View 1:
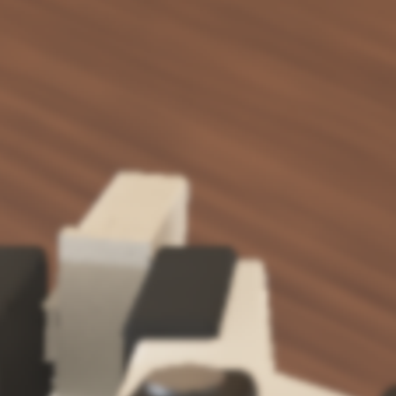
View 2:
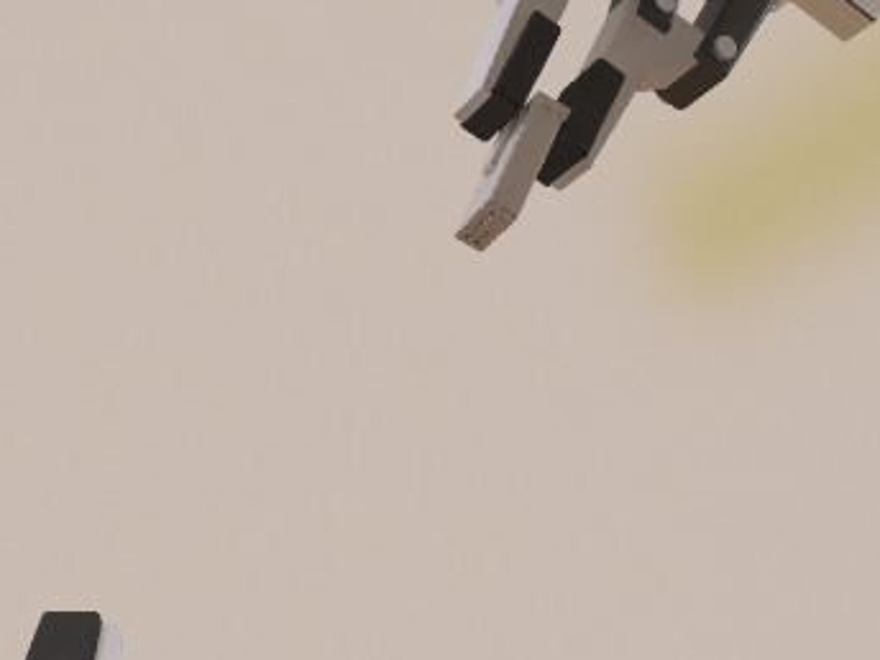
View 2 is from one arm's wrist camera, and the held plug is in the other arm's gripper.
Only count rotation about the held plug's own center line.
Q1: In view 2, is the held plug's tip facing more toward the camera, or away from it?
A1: toward
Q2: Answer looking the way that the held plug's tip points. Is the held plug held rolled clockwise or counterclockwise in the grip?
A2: clockwise
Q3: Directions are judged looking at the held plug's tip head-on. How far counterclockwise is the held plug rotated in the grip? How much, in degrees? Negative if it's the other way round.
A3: 5
